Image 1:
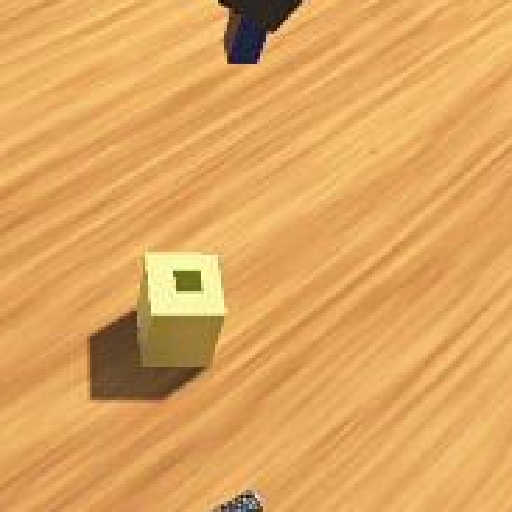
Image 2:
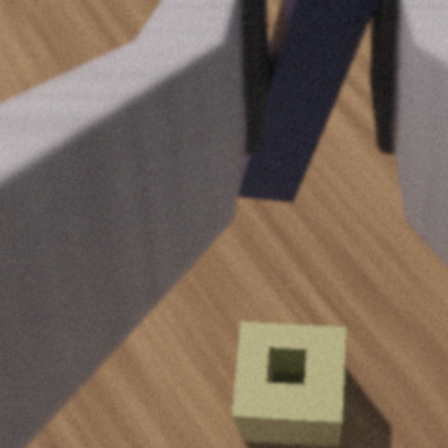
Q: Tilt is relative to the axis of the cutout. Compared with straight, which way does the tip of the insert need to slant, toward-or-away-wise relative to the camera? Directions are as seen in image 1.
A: Toward the camera
